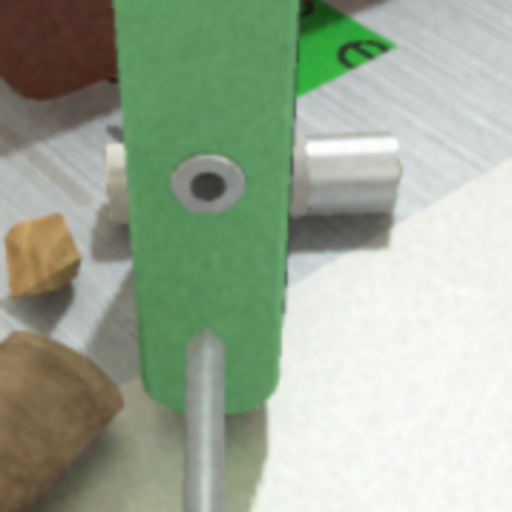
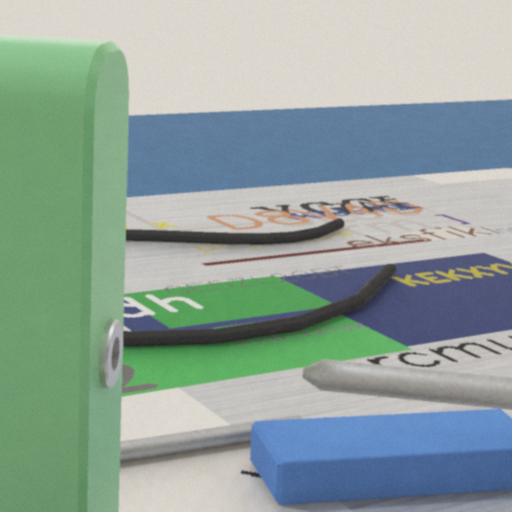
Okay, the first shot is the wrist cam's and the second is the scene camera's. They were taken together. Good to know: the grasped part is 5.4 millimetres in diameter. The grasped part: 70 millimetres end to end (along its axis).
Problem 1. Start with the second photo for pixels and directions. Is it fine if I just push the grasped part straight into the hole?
Yes. It's lined up and straight, so slide it straight in.
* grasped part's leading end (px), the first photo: [205, 332]
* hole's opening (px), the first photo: [208, 186]
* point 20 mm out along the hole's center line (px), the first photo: [206, 270]
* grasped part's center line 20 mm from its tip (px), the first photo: [204, 438]
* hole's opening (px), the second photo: [115, 353]
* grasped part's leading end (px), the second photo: [303, 373]
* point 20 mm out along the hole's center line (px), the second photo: [227, 364]
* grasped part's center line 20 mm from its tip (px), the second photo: [421, 384]
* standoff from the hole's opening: 3.3 cm
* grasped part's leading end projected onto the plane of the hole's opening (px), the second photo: [115, 354]
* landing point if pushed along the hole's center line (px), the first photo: [207, 187]
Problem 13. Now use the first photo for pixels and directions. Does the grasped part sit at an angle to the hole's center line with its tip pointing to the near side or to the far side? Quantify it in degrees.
0.0°
